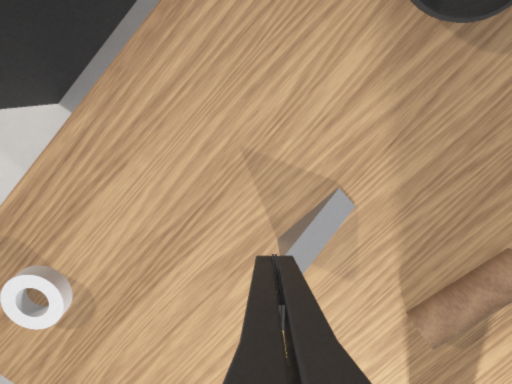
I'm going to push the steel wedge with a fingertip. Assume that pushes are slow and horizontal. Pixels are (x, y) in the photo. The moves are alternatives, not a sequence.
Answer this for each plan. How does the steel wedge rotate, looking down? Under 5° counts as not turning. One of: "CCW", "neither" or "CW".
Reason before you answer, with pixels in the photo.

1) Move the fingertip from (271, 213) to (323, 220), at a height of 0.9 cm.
Center of mass: (308, 236)
Looking along the push, its line passes 1.5 cm left of the center of mass.
Pushing on the left turns it clockwise.
Answer: CW

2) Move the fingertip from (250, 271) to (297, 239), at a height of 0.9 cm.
Center of mass: (308, 236)
Looking along the push, its line passes 0.1 cm left of the center of mass.
That leaves almost no lever to turn it.
Answer: neither

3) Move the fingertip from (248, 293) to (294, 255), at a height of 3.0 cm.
Center of mass: (308, 236)
The line of the push goes through the center of mass.
That leaves almost no lever to turn it.
Answer: neither

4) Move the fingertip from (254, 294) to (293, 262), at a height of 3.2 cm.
Center of mass: (308, 236)
Looking along the push, its line passes 0.3 cm right of the center of mass.
That leaves almost no lever to turn it.
Answer: neither

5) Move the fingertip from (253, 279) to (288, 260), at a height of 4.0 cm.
Center of mass: (308, 236)
The line of the push goes through the center of mass.
That leaves almost no lever to turn it.
Answer: neither
